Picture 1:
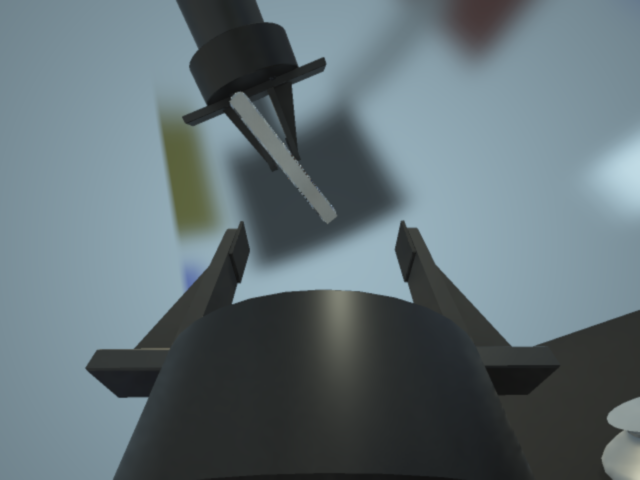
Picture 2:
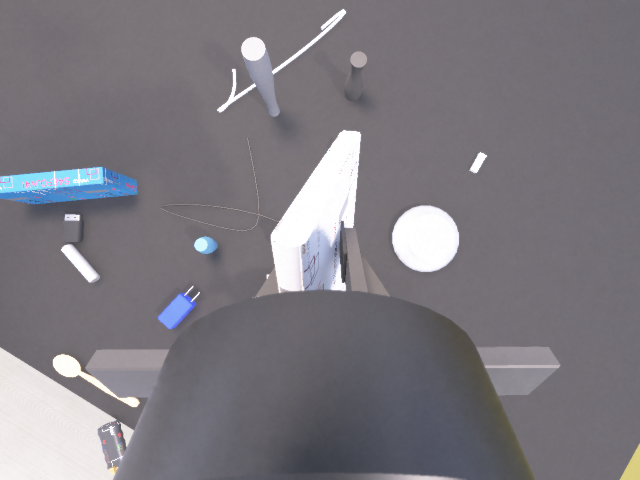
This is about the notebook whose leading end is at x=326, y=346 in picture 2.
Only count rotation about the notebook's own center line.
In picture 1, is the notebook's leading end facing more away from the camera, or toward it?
Toward
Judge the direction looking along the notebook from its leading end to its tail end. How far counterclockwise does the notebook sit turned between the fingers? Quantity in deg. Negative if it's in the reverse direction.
+16
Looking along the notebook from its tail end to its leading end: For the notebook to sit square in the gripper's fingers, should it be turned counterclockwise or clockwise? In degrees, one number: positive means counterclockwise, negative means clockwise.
+16
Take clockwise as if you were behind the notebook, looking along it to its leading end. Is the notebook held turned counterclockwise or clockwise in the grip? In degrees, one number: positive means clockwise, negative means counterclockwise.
+16
